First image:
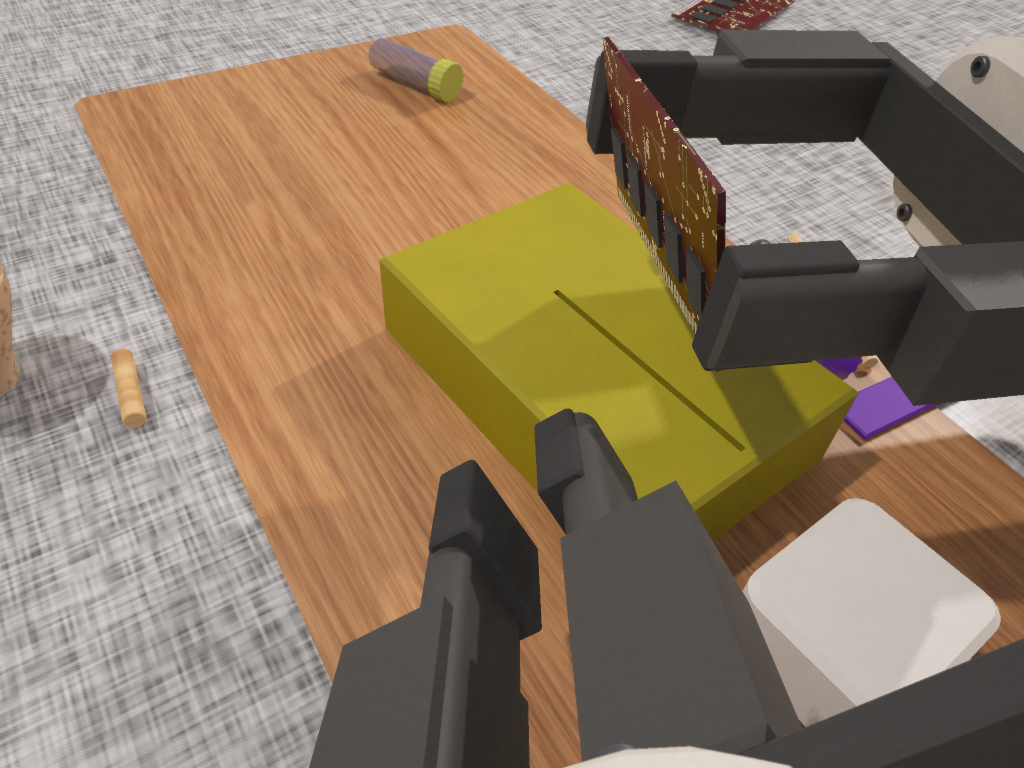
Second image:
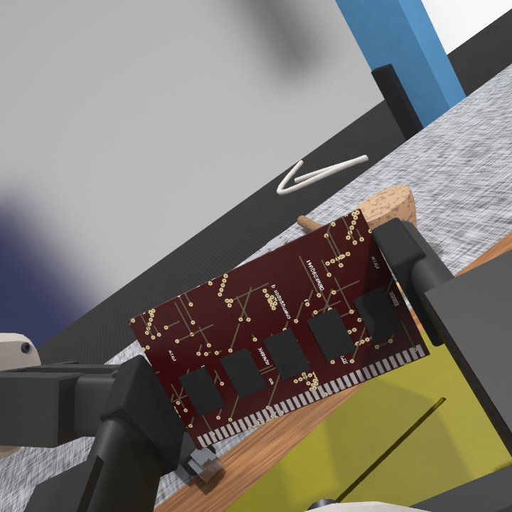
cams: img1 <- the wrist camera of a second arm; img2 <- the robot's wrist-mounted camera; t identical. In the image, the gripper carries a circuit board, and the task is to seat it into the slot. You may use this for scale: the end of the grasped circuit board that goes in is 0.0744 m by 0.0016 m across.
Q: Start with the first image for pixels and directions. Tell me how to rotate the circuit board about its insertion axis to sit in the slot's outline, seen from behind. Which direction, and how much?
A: Counterclockwise, 27 degrees
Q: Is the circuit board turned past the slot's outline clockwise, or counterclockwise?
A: clockwise
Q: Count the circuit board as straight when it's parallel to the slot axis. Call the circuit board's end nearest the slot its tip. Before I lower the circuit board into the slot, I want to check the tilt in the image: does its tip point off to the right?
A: Yes
